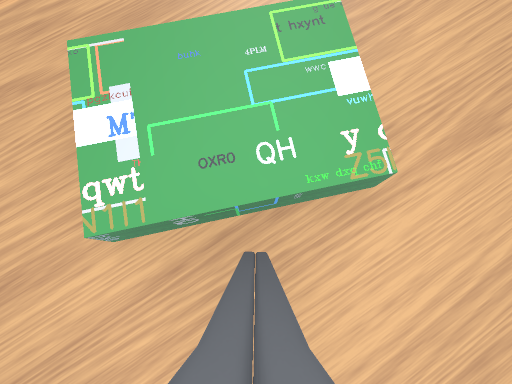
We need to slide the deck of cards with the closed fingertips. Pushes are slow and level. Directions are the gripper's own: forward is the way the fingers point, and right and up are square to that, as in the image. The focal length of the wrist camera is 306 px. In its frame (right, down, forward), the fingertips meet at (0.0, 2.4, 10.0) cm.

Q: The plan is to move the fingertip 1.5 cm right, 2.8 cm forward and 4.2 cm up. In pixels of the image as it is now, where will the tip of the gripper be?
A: (299, 124)

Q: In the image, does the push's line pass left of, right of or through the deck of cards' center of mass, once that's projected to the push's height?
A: Right of it

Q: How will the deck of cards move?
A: It slides, and turns counterclockwise by about 30° (seen from above).
